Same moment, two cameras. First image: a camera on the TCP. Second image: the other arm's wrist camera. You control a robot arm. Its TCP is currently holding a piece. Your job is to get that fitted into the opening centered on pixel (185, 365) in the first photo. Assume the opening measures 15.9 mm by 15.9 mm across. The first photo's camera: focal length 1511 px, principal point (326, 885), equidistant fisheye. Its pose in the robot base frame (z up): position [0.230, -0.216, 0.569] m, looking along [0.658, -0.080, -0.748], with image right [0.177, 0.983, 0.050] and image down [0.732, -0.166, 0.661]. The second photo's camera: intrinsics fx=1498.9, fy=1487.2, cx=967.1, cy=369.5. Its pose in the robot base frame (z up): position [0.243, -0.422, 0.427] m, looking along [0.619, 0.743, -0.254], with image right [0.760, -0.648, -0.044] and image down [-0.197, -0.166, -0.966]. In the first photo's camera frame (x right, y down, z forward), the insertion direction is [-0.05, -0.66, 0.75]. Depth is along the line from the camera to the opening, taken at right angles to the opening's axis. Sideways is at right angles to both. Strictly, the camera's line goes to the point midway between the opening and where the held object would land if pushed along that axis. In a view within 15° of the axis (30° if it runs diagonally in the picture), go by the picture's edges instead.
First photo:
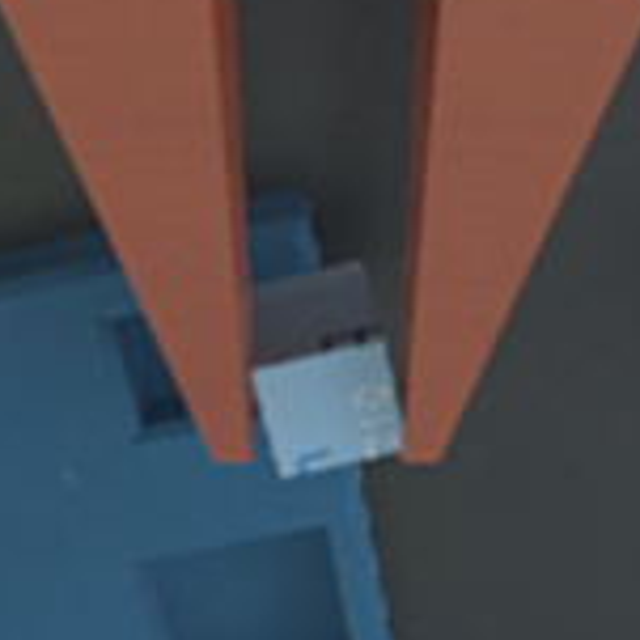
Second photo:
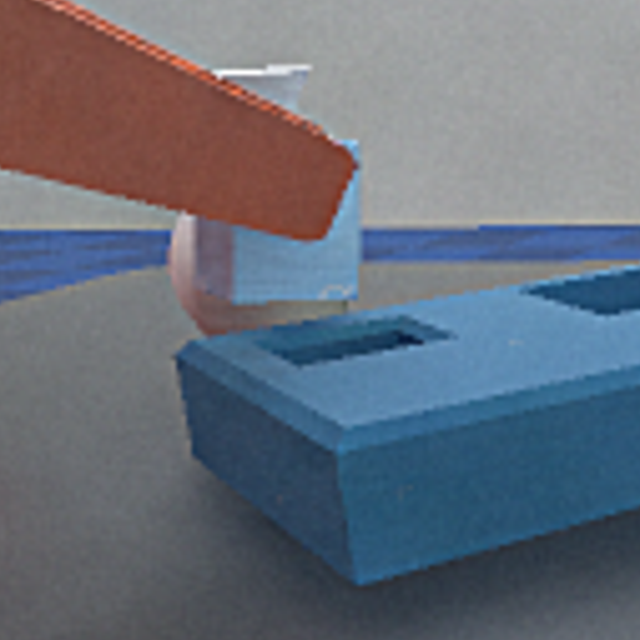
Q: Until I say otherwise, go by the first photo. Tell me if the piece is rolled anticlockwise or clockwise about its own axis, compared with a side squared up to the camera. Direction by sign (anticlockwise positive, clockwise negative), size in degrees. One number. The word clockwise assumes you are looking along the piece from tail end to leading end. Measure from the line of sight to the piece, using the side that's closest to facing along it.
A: 3

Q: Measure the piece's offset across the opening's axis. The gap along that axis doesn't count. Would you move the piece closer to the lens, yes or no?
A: No

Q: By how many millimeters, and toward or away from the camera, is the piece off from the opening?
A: 6.6 mm toward the camera.

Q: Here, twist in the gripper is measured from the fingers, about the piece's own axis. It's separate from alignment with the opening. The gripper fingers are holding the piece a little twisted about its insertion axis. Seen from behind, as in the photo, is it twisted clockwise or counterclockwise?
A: Counterclockwise

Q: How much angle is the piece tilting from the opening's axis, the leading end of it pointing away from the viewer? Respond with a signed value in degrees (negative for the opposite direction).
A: -9

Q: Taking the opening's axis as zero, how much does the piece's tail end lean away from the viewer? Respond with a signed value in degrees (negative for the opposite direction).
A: 9

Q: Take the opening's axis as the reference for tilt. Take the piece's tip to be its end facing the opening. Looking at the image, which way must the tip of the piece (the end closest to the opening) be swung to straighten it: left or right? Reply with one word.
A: right

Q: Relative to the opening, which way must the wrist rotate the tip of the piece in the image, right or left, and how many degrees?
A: Right, 3 degrees

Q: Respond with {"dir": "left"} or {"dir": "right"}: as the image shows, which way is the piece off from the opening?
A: {"dir": "right"}

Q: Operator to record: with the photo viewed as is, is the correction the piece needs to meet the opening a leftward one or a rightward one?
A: Leftward
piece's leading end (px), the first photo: (314, 325)
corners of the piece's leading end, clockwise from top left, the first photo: (239, 288), (361, 259), (385, 362), (269, 389)
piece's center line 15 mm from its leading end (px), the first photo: (326, 387)
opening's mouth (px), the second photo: (354, 339)
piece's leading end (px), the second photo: (276, 294)
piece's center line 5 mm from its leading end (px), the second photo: (276, 255)
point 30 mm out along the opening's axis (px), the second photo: (316, 91)
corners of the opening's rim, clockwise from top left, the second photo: (266, 341), (395, 318), (443, 337), (308, 362)
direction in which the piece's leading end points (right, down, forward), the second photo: [-0.06, 0.99, 0.14]
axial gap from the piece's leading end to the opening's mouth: 4.0 mm
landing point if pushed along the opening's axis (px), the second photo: (281, 324)
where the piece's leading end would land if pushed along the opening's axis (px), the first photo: (312, 314)

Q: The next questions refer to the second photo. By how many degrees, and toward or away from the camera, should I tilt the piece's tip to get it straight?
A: 4 degrees, away from the camera.

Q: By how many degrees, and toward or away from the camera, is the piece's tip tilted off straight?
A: 4 degrees, toward the camera.

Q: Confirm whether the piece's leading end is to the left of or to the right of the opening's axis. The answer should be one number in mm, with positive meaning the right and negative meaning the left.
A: -8.0
